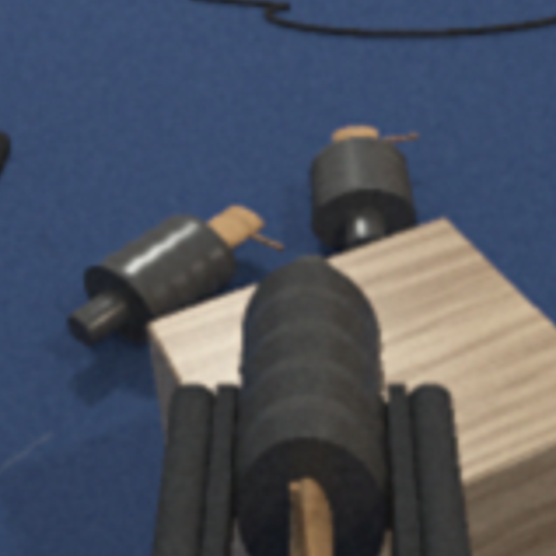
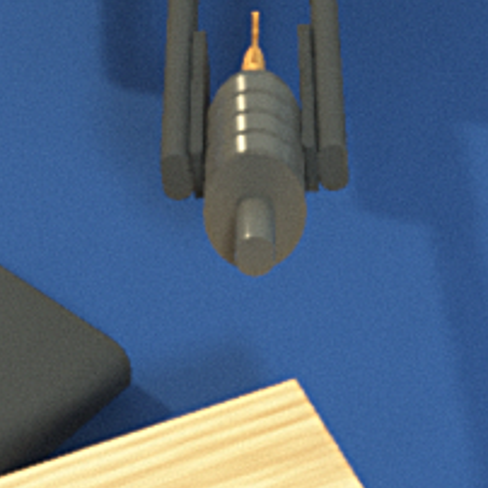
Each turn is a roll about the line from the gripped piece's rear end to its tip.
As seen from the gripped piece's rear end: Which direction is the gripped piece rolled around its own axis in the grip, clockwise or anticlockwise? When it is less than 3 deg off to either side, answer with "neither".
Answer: anticlockwise

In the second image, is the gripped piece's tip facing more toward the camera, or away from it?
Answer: toward
